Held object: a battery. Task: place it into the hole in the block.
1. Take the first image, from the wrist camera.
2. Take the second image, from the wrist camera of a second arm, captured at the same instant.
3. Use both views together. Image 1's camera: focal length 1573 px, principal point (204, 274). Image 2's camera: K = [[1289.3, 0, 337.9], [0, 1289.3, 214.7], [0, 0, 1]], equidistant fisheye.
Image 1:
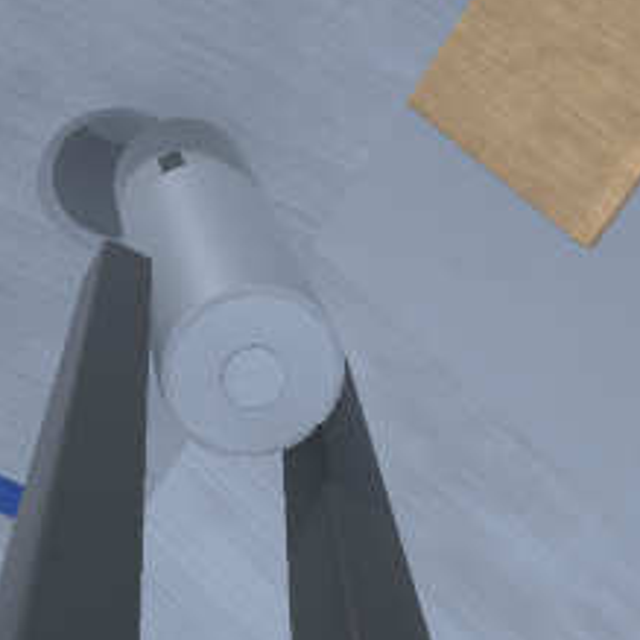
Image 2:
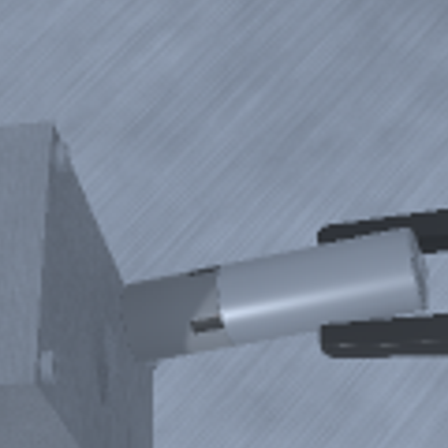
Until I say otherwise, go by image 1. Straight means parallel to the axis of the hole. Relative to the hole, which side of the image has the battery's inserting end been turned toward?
Left
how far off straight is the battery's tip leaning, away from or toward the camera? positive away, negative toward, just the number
+9°
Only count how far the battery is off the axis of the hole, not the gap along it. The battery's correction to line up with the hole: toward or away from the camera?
Away
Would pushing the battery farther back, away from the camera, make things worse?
No
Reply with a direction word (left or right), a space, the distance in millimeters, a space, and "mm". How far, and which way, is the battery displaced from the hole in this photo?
right 9 mm
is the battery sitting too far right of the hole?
yes
